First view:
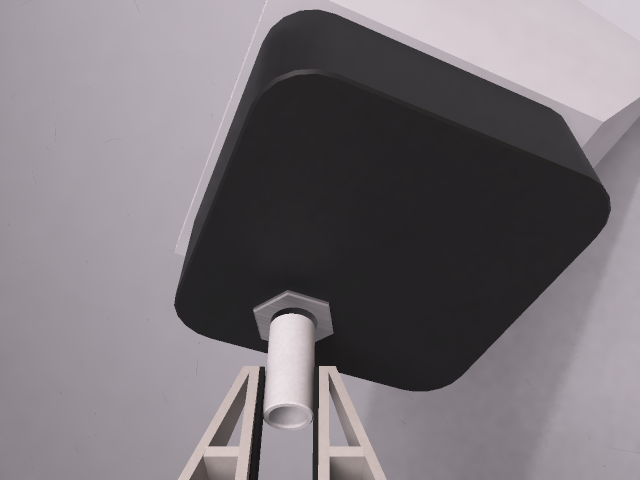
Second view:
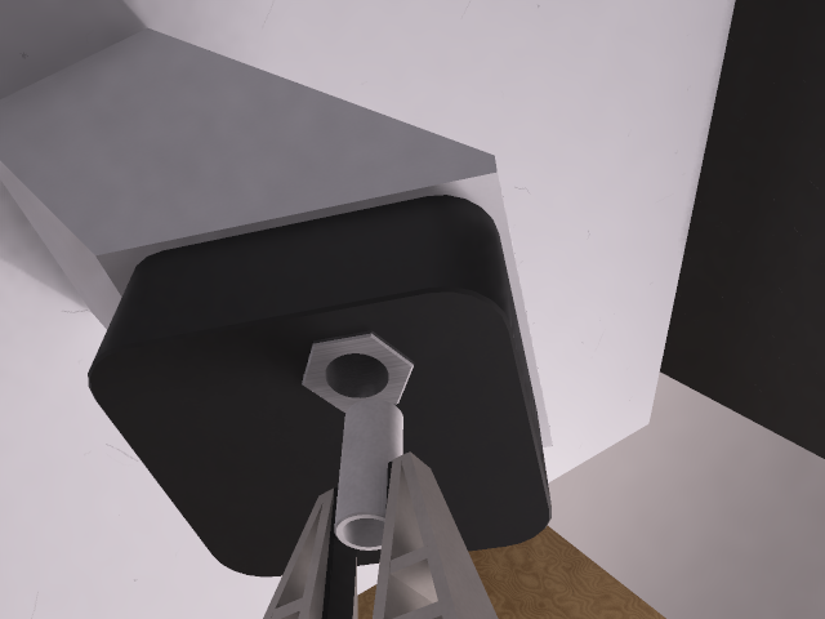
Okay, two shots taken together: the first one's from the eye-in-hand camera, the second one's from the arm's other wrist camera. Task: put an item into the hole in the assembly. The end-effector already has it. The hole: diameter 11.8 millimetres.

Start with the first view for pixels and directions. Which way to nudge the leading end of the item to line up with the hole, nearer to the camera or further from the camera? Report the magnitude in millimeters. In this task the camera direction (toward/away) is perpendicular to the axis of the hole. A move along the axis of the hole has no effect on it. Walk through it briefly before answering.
The first view: leading end at (292, 328), hole at (294, 323)
The second view: leading end at (374, 418), hole at (357, 376)
Let g be the gap along the axis, d the offset away from the first view's camera, and s the offset to the right in the first view
s ≈ -0.3 mm
In the first view it looks 1.3 mm out along the axis: 0.76 g + 0.65 d = 1.3
In the second view it looks 7.4 mm out along the axis: 0.72 g - 0.53 d + 0.44 s = 7.4
Solving: g = 6.4 mm, d = -5.5 mm
Answer: 5.5 mm further

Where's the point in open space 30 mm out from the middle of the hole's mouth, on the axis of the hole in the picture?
(288, 431)

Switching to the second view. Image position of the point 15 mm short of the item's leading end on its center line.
(370, 487)

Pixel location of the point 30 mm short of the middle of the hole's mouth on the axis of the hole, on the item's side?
(345, 515)

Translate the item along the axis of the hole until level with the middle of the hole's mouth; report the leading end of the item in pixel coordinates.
(375, 392)

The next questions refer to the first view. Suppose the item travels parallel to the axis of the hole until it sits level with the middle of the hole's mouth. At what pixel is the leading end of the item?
(293, 308)

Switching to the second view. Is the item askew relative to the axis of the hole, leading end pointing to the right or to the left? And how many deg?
0°

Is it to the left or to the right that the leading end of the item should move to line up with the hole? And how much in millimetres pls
3.7 mm left

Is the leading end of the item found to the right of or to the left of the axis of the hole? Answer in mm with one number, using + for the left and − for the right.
-3.7
